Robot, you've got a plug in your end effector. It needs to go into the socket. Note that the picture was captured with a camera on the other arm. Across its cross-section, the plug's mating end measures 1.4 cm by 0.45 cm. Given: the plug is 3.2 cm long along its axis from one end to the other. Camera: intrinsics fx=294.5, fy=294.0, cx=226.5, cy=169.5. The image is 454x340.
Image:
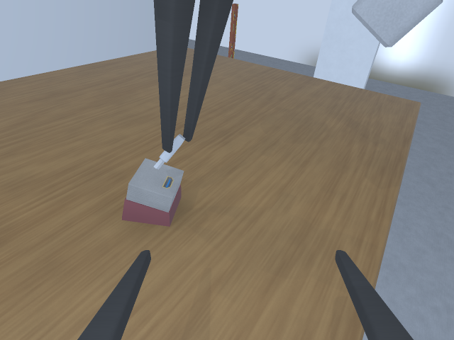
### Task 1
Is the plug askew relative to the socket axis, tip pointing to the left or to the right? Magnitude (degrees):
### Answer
Left, 25°

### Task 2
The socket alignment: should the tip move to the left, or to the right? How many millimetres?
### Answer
Right, 12 mm

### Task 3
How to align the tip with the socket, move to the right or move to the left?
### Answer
Right

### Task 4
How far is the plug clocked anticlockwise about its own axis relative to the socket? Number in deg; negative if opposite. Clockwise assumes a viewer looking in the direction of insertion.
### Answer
-2

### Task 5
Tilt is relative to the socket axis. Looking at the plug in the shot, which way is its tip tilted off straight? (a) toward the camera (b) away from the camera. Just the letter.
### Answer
a

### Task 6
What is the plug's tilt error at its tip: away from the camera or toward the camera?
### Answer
The tip is off by 23° toward the camera.

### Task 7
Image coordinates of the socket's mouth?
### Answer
(168, 182)

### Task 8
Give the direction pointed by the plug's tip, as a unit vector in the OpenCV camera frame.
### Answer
[-0.65, 0.76, 0.08]

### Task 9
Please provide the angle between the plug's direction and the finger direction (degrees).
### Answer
38°

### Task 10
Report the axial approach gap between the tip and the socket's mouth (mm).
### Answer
14 mm

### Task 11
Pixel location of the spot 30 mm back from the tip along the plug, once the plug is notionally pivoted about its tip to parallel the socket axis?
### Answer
(163, 136)

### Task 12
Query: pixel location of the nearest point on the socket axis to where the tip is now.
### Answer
(171, 169)
